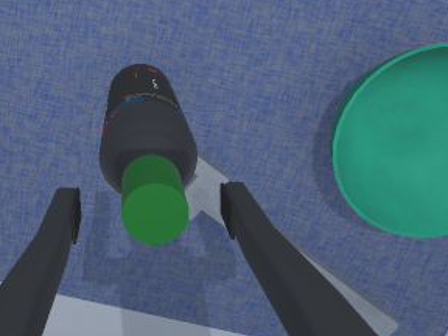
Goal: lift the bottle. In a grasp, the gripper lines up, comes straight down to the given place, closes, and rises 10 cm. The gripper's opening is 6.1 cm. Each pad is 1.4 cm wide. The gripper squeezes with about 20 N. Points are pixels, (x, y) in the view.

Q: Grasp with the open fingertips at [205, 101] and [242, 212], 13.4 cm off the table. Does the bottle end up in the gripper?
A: No
